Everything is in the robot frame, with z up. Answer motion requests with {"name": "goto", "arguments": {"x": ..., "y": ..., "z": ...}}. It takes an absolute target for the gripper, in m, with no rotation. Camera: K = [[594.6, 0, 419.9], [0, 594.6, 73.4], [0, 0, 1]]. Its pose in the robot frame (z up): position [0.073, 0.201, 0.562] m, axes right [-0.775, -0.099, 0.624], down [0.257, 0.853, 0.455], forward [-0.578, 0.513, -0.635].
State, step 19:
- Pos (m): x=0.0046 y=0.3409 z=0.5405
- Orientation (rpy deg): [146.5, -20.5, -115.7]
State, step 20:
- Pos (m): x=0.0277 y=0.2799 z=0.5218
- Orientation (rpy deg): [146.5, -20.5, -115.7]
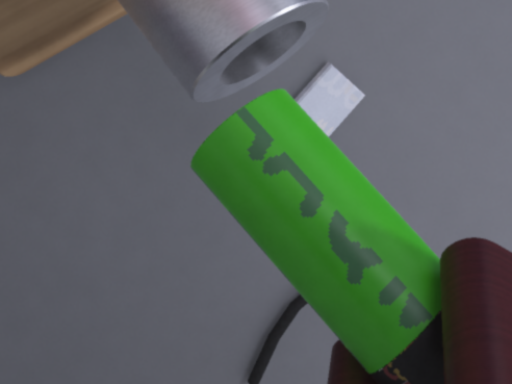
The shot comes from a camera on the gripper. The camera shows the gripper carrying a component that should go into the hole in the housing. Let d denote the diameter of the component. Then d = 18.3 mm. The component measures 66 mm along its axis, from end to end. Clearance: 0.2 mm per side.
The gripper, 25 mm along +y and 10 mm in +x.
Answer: {"name": "goto", "arguments": {"x": 0.0377, "y": 0.3049, "z": 0.5218}}

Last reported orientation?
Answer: [146.5, -20.5, -115.7]
